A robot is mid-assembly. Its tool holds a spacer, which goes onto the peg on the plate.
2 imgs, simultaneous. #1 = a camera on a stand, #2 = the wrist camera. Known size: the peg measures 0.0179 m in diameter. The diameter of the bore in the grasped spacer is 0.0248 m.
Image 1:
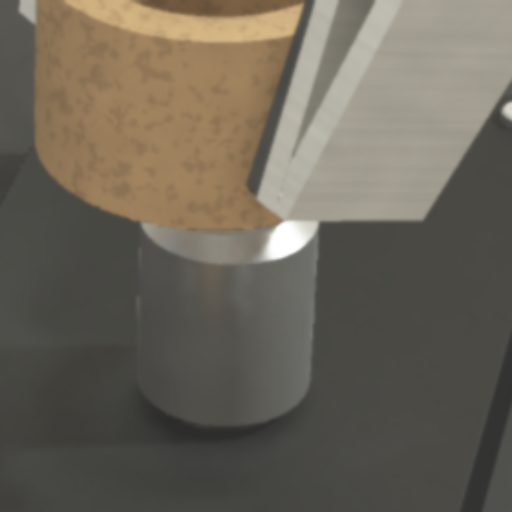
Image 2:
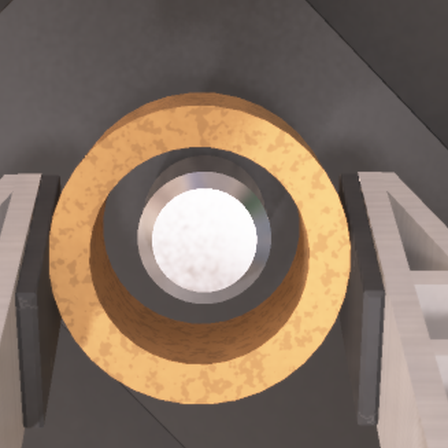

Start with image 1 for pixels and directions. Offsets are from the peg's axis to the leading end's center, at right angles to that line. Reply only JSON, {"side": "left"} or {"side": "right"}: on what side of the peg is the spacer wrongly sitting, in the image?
{"side": "left"}

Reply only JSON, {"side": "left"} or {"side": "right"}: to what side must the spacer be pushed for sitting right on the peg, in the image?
{"side": "right"}

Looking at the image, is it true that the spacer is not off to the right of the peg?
Yes

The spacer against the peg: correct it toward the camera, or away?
away
